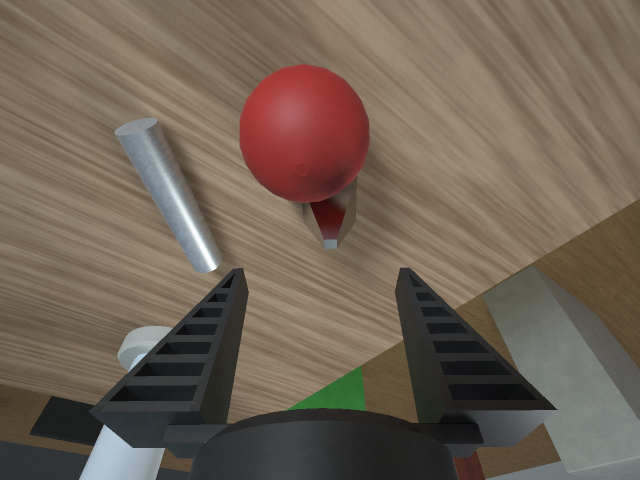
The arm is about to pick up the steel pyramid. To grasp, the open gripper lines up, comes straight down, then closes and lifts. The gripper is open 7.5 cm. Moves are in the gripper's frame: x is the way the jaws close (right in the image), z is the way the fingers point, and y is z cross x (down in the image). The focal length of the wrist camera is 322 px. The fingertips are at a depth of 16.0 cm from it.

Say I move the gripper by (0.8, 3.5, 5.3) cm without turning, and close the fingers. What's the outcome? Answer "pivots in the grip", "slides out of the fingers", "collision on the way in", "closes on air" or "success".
closes on air
